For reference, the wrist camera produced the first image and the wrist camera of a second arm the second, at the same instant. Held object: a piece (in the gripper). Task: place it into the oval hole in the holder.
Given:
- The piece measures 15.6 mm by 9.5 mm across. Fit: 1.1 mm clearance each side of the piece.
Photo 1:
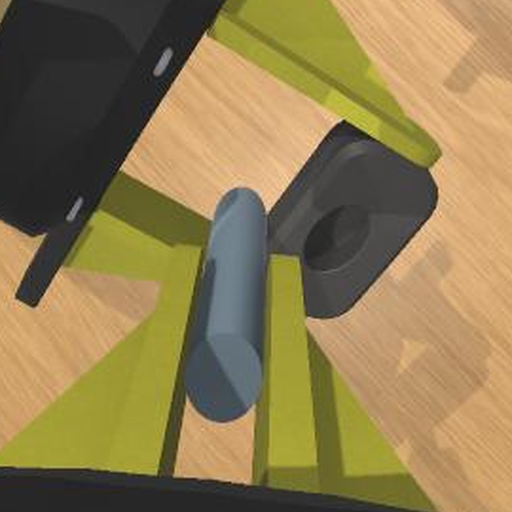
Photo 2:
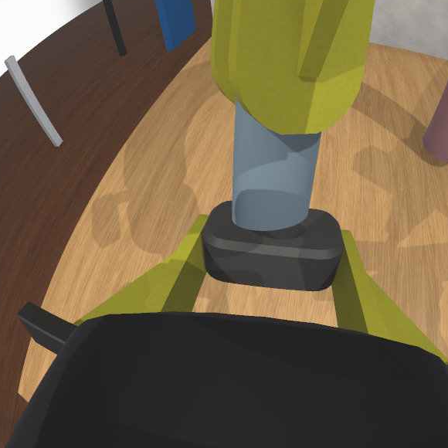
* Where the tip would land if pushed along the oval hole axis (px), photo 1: (244, 177)
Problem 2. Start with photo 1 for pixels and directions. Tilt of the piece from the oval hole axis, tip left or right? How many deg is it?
0.0°
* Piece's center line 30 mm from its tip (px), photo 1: (228, 333)
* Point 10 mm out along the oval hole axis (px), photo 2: (280, 198)
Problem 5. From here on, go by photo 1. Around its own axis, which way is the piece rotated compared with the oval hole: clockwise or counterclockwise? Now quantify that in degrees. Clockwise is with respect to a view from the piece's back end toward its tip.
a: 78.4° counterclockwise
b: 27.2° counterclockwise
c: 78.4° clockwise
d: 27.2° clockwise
b
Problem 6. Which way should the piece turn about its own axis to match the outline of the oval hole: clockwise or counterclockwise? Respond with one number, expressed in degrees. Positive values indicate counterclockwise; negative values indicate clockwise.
-27.2
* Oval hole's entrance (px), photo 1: (337, 239)
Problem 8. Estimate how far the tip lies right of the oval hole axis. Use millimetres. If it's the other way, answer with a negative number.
-18.4
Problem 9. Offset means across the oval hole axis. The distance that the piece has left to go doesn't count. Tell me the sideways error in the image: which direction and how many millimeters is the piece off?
Left, 18.4 mm
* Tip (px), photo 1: (239, 226)
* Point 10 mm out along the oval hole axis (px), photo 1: (340, 265)
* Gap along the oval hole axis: 20.2 mm
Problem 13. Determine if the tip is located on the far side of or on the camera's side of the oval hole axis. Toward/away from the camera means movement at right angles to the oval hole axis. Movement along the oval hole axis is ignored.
Camera's side
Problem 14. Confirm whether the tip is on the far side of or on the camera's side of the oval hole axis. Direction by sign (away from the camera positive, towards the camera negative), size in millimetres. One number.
-15.5
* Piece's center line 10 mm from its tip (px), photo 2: (275, 168)
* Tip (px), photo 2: (271, 214)
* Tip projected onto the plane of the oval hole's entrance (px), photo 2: (264, 284)
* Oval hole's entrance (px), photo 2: (276, 226)
